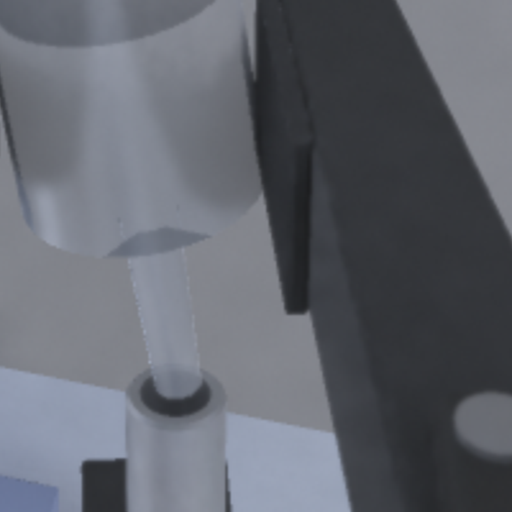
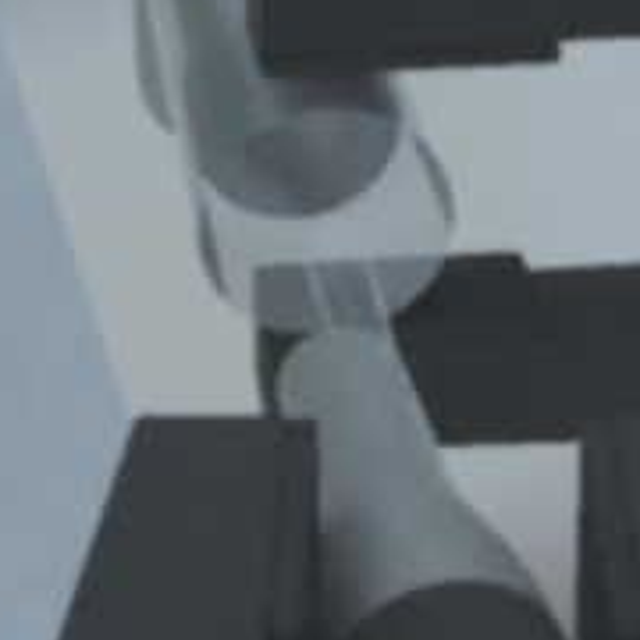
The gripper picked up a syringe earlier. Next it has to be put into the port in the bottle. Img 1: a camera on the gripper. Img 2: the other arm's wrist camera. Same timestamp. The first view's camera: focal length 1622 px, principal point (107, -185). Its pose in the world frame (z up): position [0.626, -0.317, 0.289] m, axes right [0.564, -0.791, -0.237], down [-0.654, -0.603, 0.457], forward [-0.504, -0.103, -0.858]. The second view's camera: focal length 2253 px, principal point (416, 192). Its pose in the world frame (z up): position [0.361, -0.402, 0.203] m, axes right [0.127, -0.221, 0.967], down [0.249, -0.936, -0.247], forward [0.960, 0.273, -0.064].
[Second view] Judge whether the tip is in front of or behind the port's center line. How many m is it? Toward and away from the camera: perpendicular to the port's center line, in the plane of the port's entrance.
Behind, 0.0010 m
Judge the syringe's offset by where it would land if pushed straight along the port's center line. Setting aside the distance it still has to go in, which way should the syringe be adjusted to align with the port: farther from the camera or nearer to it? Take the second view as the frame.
Nearer
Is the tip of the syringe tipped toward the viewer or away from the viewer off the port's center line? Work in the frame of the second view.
Away
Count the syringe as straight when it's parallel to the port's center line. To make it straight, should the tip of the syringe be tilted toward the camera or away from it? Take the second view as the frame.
The tip should be tilted 8° toward the camera.
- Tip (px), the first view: (178, 382)
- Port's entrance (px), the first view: (175, 393)
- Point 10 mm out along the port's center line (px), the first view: (174, 300)
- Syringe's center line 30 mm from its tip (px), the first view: (126, 88)
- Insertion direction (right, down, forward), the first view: [0.02, 0.95, 0.32]
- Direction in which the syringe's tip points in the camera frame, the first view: [0.16, 0.93, 0.32]
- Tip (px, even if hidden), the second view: (369, 363)
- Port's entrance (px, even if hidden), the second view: (340, 382)
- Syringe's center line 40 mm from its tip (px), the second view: (294, 120)
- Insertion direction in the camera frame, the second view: [0.18, 0.35, -0.92]
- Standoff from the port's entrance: 0.0032 m
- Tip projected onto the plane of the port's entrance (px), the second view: (376, 381)
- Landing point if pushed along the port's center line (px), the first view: (178, 412)
